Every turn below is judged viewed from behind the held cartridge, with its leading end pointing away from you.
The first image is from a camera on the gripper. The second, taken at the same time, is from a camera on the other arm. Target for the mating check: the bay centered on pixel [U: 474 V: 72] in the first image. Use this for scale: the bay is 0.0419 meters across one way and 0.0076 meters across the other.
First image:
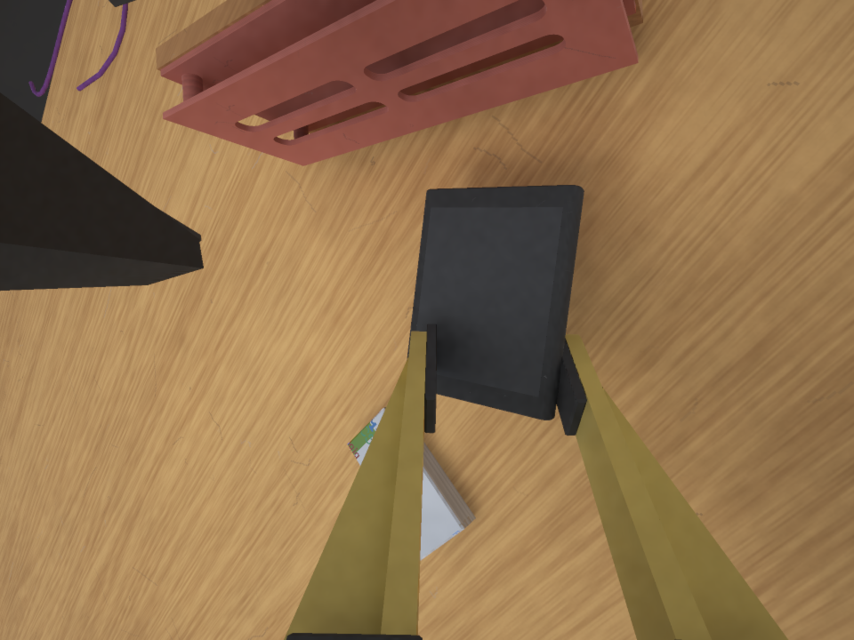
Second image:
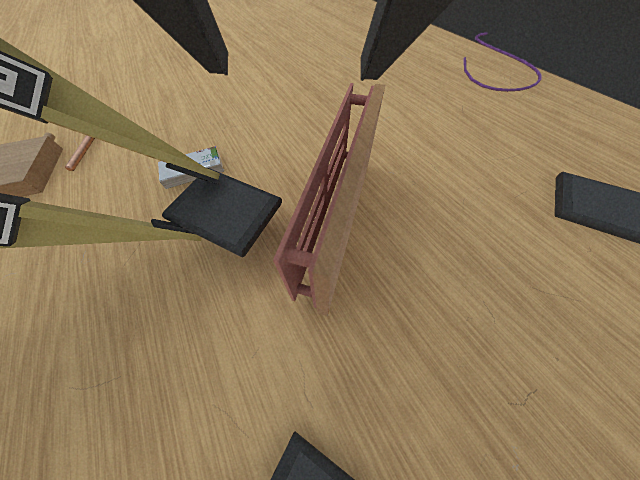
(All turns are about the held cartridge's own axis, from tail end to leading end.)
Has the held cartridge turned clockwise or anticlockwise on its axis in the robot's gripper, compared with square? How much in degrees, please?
31 degrees anticlockwise
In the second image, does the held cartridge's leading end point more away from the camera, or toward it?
Toward
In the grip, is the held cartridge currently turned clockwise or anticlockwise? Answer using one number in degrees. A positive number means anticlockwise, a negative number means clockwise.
31
